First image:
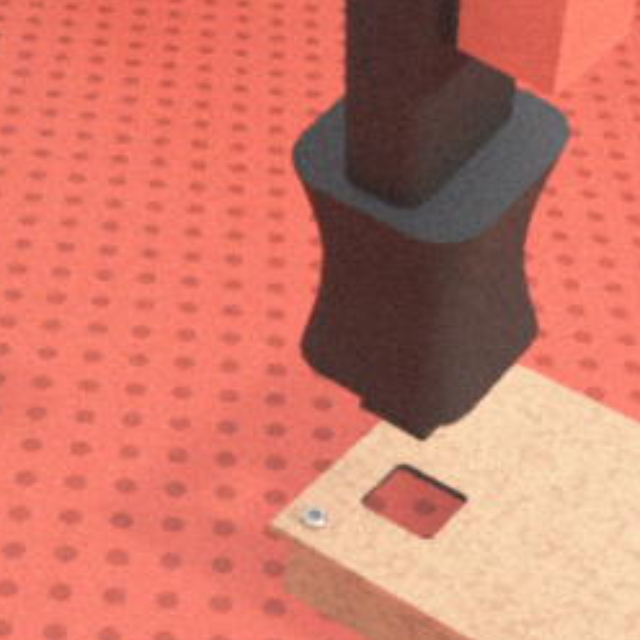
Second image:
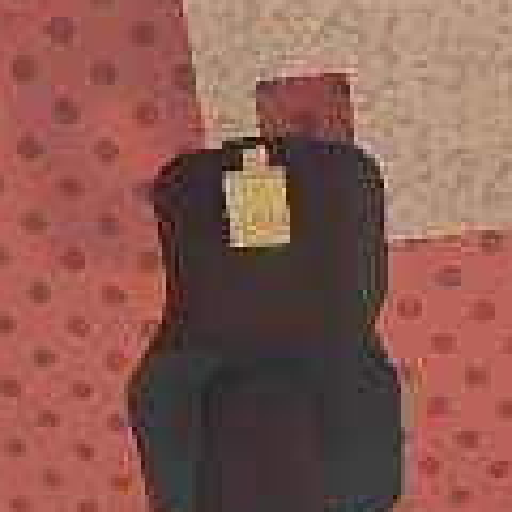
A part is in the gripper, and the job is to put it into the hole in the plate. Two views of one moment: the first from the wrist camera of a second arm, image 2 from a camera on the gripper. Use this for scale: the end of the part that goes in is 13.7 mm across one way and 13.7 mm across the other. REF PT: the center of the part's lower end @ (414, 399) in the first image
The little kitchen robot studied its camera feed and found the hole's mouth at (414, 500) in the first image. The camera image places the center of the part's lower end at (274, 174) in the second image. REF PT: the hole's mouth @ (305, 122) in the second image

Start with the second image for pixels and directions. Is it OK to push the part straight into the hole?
Not yet. Swing the part's tail end 3 degrees to the left and 14 degrees nearer to the camera, pivoting on its tip. Turn it 3 degrees anticlockwise, as seen from its tail end. Move the part 4 mm to the right and 1 mm nearer to the camera. Then push it straight in.
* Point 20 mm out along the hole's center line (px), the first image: (435, 413)
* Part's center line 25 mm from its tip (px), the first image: (420, 295)
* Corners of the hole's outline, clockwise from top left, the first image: (356, 502), (401, 460), (471, 497), (428, 542)
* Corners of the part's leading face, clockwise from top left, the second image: (224, 138), (316, 132), (322, 208), (235, 214)
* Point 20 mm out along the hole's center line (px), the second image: (302, 166)
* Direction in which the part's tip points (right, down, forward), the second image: [0.00, -0.72, 0.70]
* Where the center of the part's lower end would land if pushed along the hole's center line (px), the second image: (280, 127)
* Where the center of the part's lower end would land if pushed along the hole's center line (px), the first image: (393, 490)
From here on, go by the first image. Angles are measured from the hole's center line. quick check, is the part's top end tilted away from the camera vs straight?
no
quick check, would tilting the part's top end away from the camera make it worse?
no
